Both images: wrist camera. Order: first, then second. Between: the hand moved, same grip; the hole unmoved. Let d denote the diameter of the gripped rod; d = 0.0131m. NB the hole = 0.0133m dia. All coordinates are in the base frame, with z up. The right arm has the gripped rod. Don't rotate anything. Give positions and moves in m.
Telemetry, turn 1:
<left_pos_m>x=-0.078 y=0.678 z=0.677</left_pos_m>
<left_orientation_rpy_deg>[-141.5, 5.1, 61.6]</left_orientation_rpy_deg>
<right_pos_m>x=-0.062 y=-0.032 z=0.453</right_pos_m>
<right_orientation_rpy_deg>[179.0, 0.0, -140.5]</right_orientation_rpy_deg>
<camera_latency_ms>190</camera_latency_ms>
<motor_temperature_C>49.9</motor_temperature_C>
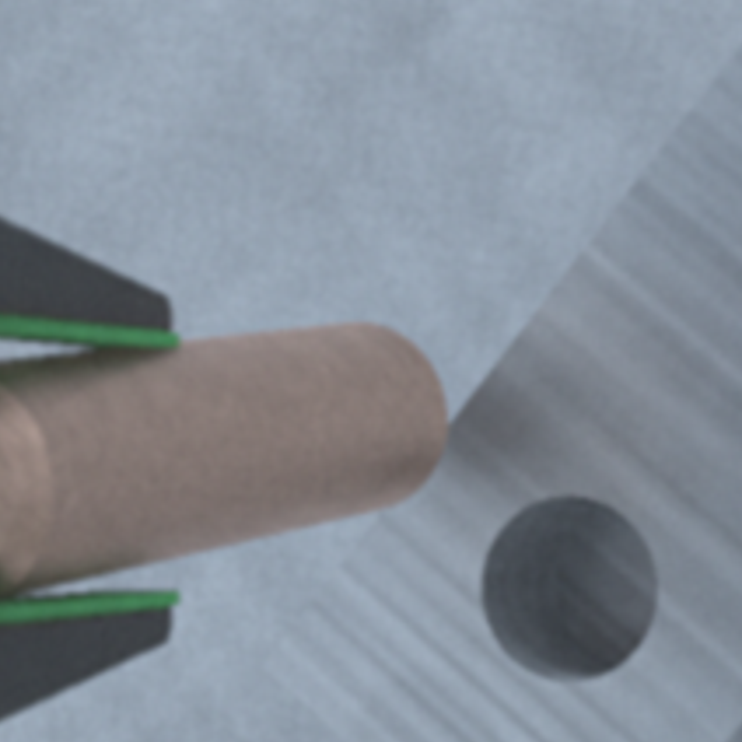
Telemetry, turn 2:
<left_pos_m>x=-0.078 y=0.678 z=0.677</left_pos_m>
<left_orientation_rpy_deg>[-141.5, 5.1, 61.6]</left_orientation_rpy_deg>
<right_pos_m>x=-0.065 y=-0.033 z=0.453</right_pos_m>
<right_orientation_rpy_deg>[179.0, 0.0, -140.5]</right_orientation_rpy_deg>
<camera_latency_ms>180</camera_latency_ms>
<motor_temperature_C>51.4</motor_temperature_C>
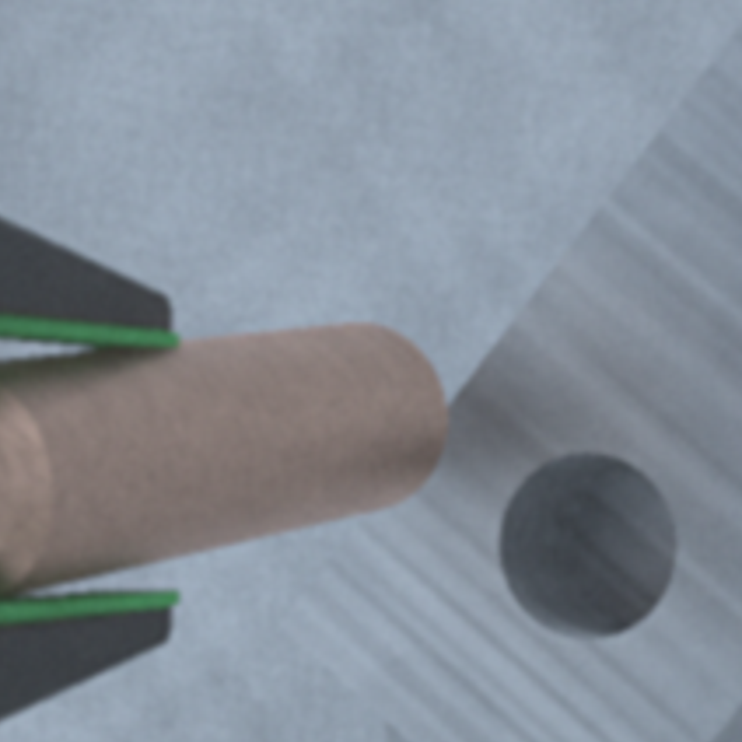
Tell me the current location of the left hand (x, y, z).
x=-0.078 y=0.678 z=0.677

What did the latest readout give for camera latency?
180 ms

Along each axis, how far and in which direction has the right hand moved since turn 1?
x=-0.003 y=-0.001 z=0.000
